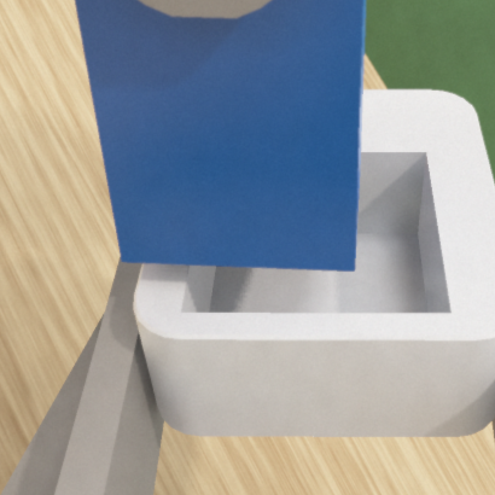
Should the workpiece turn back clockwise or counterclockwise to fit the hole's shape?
counterclockwise

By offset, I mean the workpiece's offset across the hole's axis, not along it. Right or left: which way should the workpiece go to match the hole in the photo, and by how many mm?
Right, 8.4 mm

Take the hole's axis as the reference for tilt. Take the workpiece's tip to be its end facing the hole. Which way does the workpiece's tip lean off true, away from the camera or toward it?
Toward

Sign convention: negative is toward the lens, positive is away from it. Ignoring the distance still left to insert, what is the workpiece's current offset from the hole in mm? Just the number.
1.5

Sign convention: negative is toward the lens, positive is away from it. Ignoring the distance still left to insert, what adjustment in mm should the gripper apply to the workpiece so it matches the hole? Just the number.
-1.5

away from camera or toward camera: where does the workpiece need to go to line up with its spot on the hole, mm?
toward camera, 1.5 mm
